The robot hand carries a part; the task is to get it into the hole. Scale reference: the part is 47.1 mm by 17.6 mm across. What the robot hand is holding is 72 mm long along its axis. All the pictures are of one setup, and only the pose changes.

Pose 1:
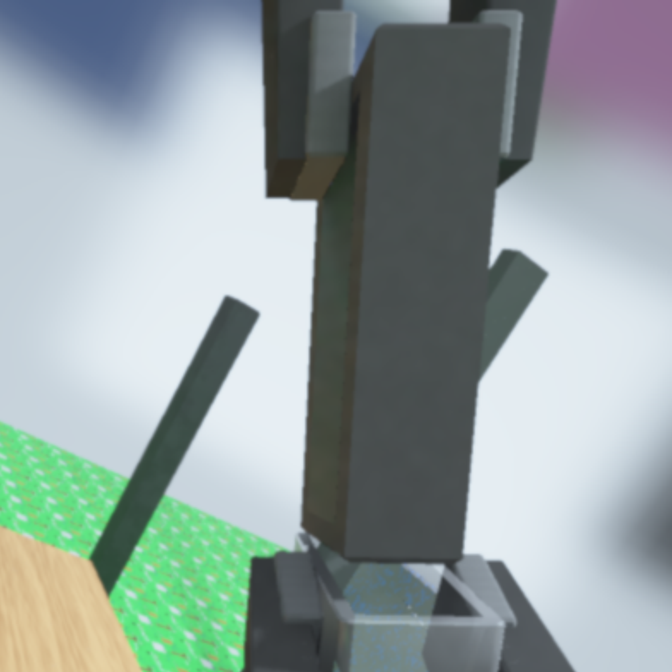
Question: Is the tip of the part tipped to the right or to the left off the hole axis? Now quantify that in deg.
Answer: right, 2°
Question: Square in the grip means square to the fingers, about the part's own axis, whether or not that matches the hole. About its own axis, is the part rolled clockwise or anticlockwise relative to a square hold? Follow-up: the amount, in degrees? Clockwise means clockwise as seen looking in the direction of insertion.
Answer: 0°
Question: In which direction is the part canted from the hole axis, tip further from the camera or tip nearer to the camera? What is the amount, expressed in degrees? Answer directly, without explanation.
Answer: nearer, 8°
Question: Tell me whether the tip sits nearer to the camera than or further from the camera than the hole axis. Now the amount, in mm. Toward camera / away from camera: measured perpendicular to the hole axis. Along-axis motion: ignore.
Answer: further, 3 mm
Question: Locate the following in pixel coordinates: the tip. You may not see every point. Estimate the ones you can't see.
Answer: [368, 546]
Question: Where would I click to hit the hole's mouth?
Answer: [382, 569]

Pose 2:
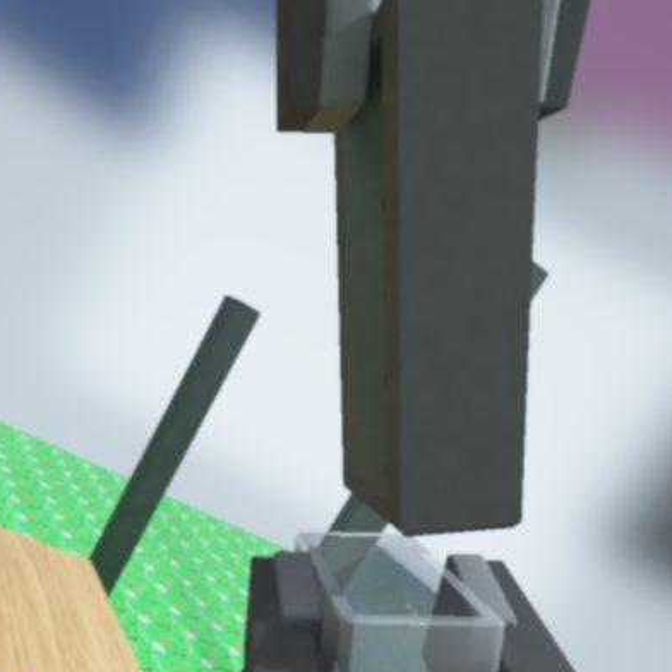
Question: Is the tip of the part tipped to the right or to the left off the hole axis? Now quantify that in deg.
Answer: right, 6°
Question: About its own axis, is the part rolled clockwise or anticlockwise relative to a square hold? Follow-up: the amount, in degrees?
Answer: 0°
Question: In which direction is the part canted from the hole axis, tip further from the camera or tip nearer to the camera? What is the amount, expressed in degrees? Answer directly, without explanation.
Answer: nearer, 1°
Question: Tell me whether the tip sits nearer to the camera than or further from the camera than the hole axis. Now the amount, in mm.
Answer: further, 5 mm
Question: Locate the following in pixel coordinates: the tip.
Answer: [417, 506]
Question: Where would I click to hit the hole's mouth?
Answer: [382, 569]

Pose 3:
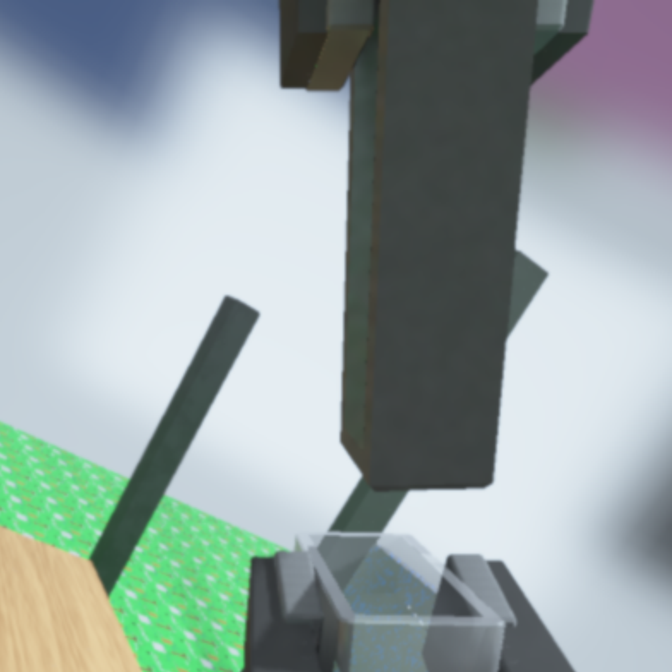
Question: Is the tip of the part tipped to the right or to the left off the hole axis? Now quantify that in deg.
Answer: right, 3°
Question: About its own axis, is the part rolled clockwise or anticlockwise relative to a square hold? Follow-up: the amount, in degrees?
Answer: clockwise, 5°
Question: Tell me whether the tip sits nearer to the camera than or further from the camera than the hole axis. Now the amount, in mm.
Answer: further, 6 mm
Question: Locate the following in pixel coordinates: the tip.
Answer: [403, 465]
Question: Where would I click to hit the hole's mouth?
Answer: [382, 569]

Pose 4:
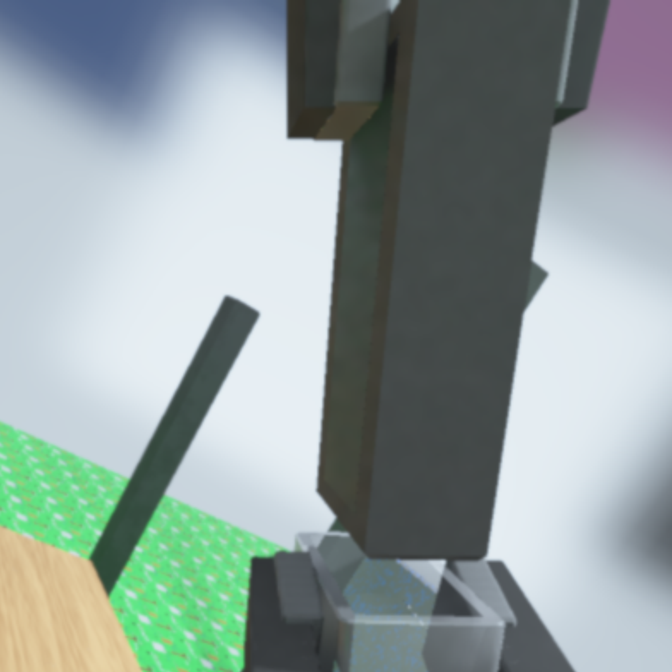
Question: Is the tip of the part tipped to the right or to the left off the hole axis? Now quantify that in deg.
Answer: 0°
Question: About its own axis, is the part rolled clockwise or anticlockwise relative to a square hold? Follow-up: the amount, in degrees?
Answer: 0°
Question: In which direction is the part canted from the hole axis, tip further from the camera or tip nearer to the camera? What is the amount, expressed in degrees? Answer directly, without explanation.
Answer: 0°
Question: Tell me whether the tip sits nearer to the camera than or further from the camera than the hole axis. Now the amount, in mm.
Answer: 0 mm
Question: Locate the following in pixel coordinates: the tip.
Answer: [387, 524]
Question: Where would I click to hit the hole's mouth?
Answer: [382, 569]

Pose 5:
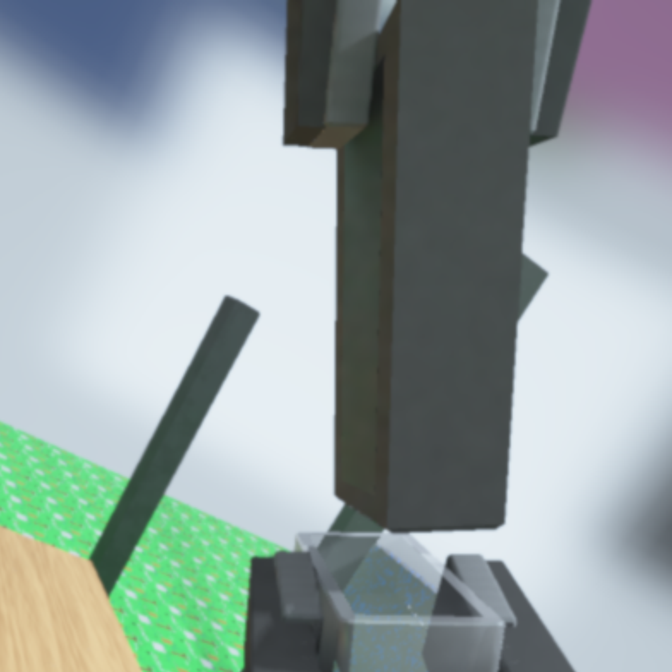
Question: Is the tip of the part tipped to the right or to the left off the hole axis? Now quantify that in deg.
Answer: right, 4°
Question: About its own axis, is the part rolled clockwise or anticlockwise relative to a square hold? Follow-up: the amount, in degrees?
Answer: 0°
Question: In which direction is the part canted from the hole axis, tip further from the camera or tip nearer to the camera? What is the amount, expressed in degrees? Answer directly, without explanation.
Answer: nearer, 4°
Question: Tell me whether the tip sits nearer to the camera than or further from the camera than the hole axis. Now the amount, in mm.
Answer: further, 8 mm
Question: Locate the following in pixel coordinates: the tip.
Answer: [405, 512]
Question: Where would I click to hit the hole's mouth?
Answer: [382, 569]

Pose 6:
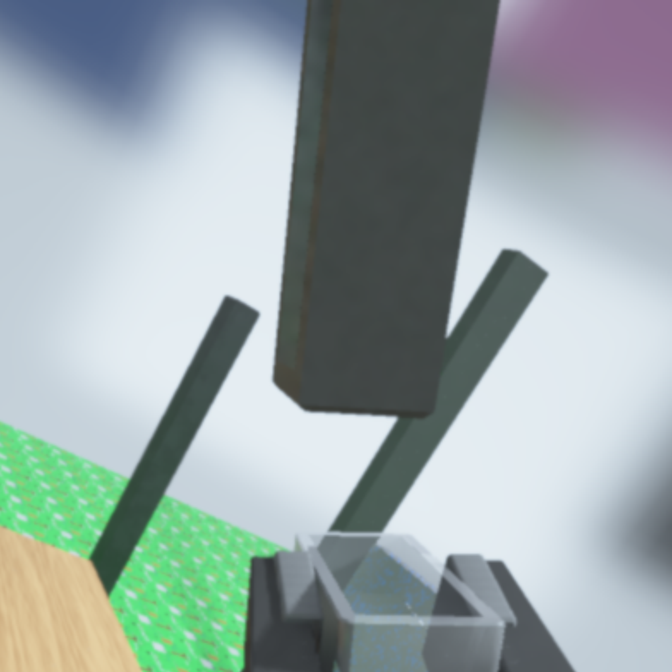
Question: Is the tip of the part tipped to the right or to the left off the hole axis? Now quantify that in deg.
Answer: left, 2°
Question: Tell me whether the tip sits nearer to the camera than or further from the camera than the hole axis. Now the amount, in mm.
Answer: nearer, 7 mm
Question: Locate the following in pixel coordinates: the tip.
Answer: [337, 400]
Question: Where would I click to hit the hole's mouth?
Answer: [382, 569]

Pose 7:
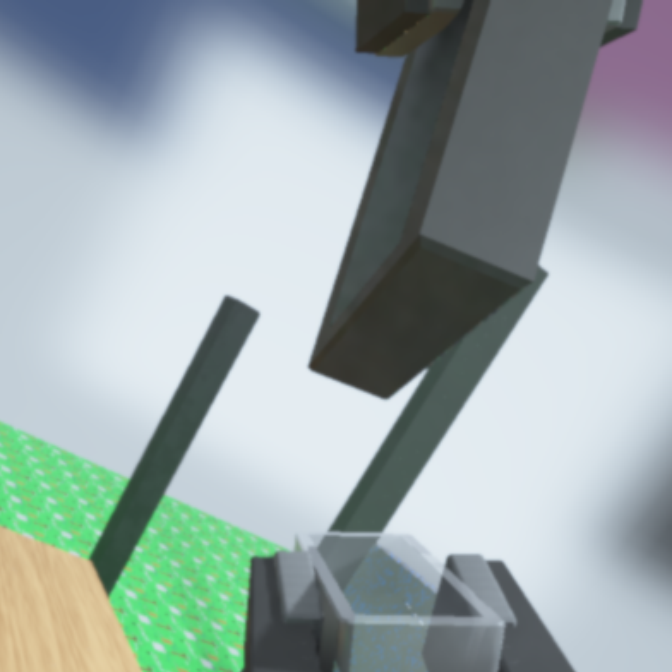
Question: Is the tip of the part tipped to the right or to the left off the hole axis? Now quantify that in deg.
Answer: left, 10°
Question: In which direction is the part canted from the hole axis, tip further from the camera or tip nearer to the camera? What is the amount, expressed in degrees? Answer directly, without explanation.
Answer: nearer, 31°
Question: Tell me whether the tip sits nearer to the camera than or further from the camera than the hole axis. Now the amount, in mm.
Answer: further, 6 mm
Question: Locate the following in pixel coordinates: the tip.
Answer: [400, 337]
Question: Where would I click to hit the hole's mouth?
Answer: [382, 569]

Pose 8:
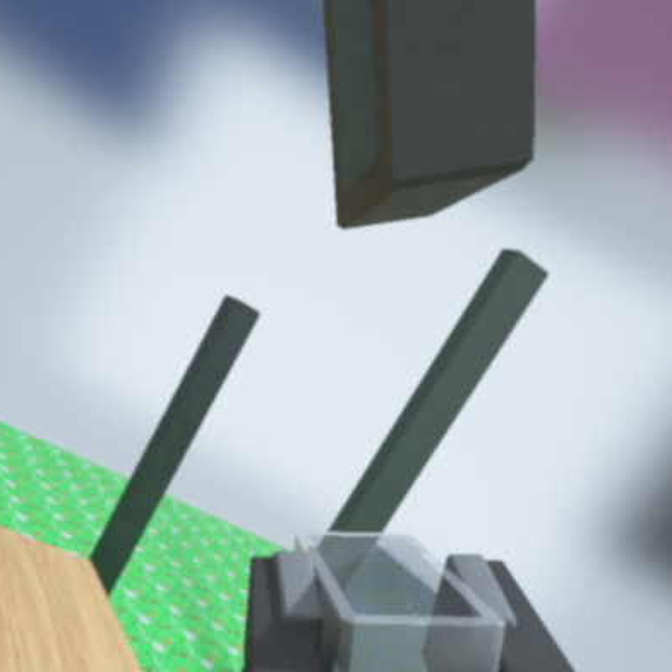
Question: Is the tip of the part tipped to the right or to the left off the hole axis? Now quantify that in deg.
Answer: right, 8°
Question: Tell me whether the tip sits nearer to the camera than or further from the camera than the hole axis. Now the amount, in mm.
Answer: further, 4 mm
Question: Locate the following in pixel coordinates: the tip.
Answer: [417, 205]
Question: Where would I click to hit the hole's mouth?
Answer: [382, 569]
